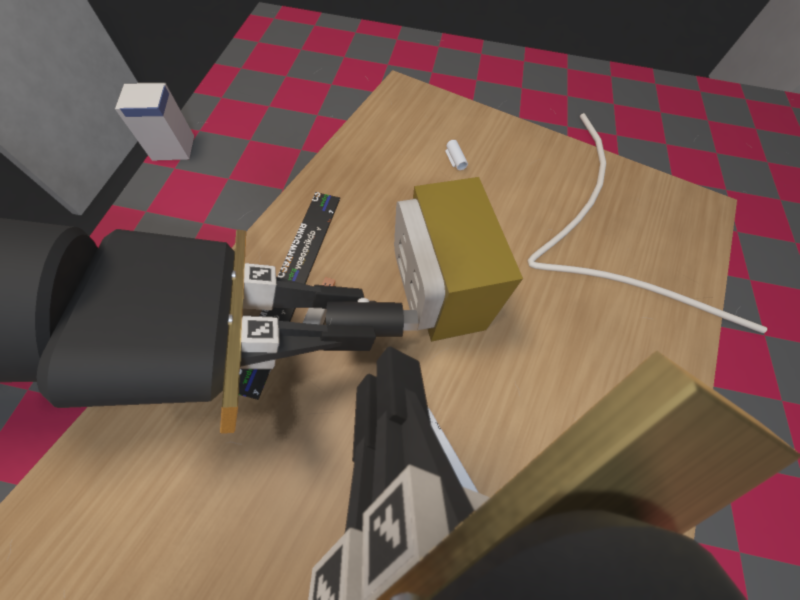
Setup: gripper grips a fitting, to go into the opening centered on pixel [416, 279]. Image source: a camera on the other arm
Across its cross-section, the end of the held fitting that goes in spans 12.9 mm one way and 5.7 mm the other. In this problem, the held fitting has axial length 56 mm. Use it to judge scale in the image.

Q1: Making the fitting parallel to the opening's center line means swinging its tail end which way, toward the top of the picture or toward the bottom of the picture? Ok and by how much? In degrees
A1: 12 deg down
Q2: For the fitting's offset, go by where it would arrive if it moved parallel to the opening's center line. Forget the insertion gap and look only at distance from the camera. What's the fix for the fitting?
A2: Move it toward the camera.
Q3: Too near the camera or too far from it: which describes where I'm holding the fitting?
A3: Too far from it.
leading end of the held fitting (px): (417, 319)
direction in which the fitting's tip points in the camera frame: [0.99, 0.01, 0.12]
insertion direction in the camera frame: [0.97, -0.19, 0.14]
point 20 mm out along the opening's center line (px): (383, 285)
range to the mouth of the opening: 21.6 cm
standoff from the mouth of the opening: 1.8 mm
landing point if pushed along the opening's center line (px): (419, 318)
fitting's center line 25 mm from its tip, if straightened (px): (378, 327)
